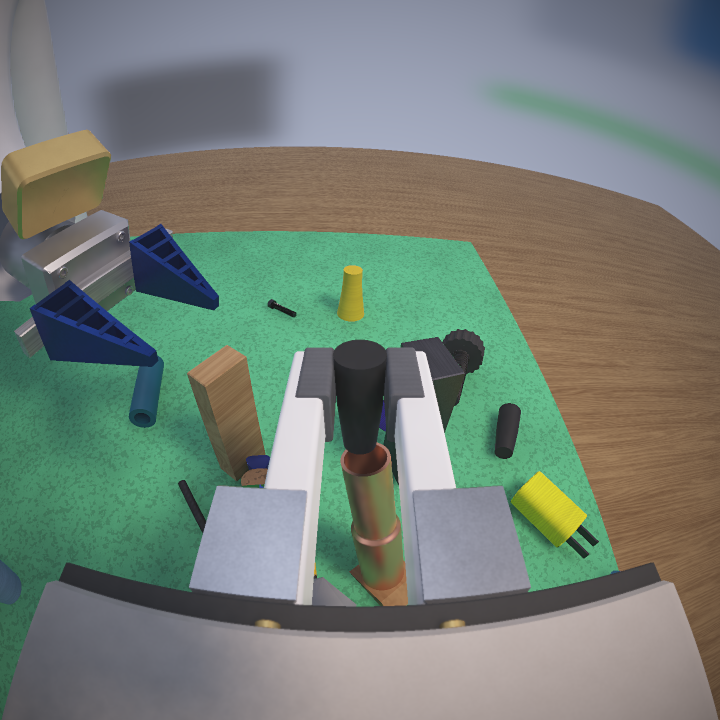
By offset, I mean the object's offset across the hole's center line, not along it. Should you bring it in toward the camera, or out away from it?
In toward the camera
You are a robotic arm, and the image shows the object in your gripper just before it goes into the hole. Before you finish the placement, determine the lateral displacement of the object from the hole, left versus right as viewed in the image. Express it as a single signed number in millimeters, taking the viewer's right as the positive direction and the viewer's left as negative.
-1.2 mm
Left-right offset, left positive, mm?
1.2 mm
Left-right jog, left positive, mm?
-1.2 mm
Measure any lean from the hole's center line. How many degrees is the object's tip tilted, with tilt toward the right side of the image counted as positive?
-6°
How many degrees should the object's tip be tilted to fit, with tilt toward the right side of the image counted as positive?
6°
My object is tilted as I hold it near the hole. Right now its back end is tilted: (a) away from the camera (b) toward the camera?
b
